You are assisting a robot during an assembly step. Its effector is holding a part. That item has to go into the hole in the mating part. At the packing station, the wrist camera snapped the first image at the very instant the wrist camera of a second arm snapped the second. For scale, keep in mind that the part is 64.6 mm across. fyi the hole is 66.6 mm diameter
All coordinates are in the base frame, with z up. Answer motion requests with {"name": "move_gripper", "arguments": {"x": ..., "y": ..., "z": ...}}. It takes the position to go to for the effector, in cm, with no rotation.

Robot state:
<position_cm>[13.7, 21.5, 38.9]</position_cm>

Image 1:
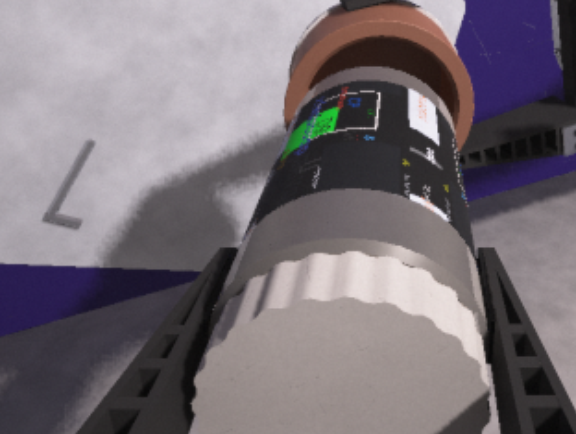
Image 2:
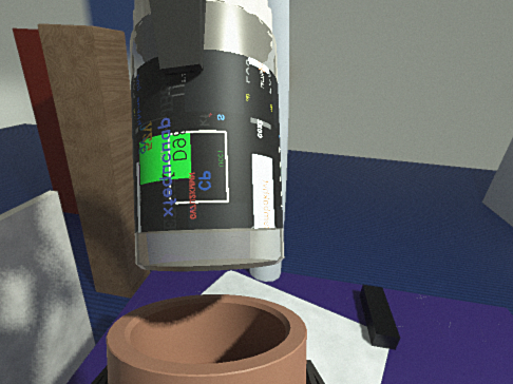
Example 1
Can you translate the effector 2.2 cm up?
{"name": "move_gripper", "arguments": {"x": 13.7, "y": 21.5, "z": 41.1}}
